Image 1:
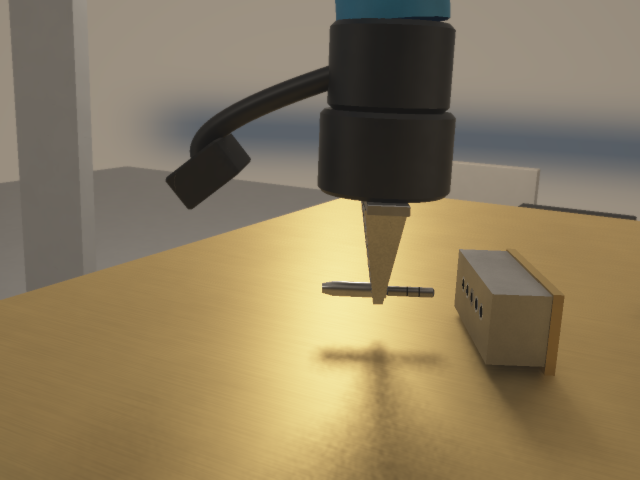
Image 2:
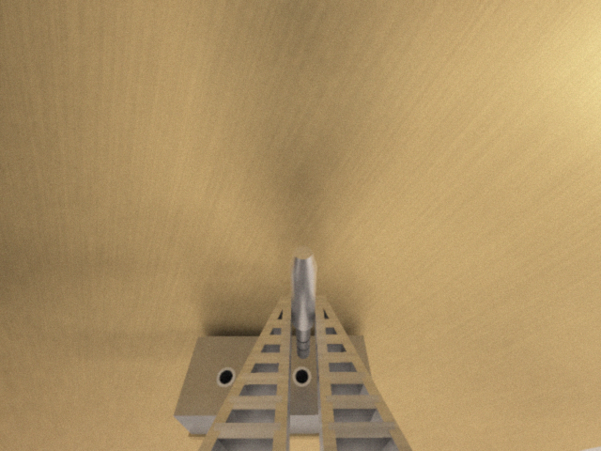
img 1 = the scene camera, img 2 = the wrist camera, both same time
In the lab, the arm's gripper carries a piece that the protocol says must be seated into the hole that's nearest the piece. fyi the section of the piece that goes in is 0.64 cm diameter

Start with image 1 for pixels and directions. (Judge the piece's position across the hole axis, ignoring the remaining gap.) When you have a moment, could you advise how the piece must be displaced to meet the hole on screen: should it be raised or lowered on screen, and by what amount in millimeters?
Raised, 2.3 mm
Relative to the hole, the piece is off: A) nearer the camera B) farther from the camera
B
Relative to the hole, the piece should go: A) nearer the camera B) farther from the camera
A
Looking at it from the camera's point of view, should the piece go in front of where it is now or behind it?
front
